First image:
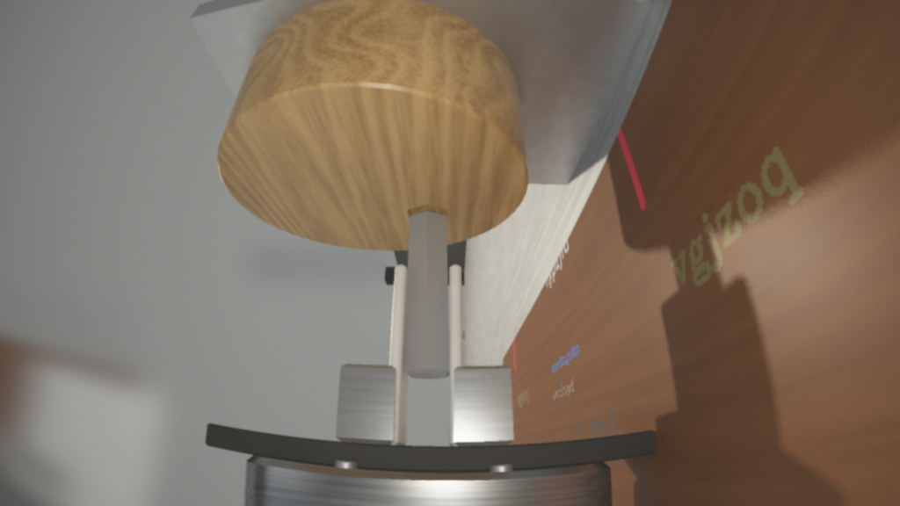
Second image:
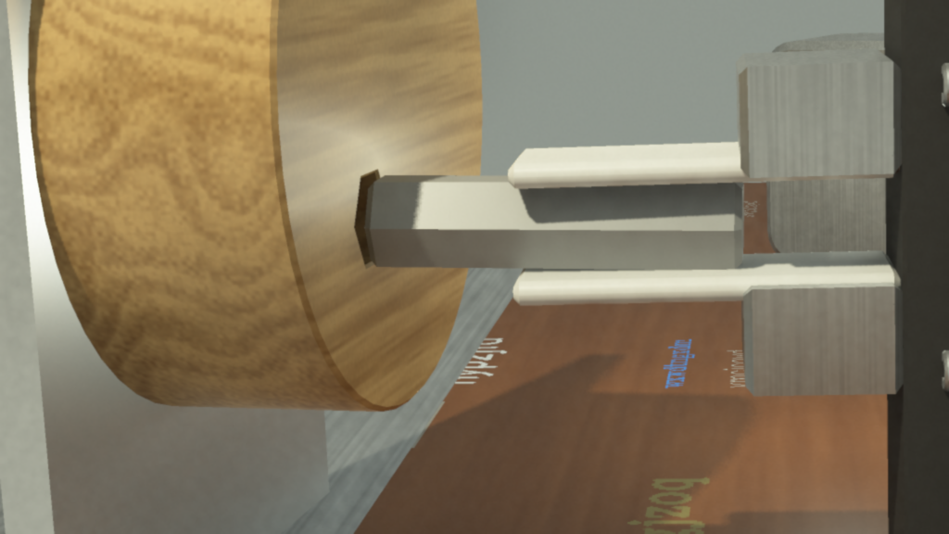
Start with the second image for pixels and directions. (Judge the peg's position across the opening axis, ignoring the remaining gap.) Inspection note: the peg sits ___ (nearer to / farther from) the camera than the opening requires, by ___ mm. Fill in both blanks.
Nearer to, 1.4 mm

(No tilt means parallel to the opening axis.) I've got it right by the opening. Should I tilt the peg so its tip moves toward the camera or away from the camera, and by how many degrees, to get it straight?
Tip away from the camera, 6.6°
